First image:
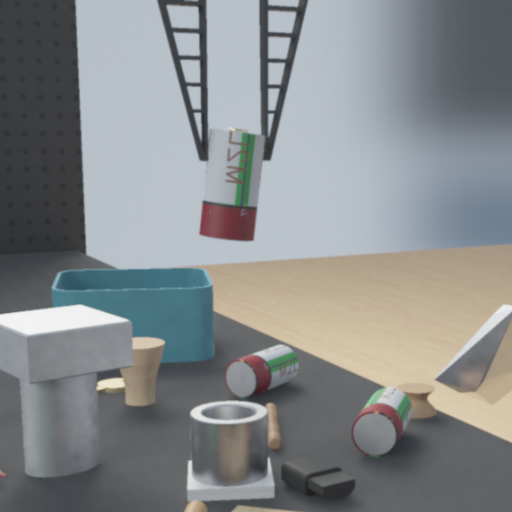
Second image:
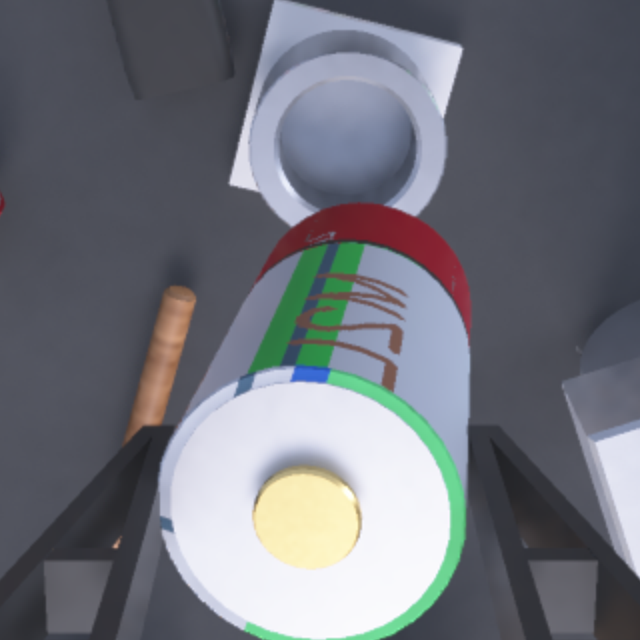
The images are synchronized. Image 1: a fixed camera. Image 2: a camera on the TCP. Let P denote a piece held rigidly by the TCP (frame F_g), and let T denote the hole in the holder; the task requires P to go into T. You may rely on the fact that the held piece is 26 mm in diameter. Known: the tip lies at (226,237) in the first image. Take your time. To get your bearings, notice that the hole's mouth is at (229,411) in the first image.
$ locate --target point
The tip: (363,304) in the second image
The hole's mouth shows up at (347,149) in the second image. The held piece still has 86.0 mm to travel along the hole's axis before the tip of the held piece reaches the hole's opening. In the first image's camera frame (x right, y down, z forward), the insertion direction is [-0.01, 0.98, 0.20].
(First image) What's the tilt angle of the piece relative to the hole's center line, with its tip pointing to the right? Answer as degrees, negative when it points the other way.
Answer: -7
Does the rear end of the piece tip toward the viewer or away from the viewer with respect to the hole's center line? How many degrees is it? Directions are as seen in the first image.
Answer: away, 2 deg
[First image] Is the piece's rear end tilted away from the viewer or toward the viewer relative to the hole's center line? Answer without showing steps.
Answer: away
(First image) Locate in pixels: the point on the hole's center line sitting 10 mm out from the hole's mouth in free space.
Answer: (228,392)
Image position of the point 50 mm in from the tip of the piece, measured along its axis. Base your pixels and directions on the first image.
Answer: (237,131)
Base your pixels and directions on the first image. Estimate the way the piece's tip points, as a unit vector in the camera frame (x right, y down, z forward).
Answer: [-0.13, 0.98, 0.15]
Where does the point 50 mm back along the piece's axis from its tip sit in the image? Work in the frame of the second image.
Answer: (308,513)
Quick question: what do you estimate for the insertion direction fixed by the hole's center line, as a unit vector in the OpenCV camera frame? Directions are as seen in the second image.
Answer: [0.00, -0.22, 0.98]
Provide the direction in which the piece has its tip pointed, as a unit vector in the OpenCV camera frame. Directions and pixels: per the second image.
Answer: [0.13, -0.22, 0.97]
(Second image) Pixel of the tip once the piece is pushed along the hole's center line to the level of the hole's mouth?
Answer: (348,149)
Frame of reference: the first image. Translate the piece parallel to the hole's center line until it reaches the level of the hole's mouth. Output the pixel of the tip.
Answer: (229,411)
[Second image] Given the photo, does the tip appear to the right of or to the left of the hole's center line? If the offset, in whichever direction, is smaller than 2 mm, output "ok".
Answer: ok
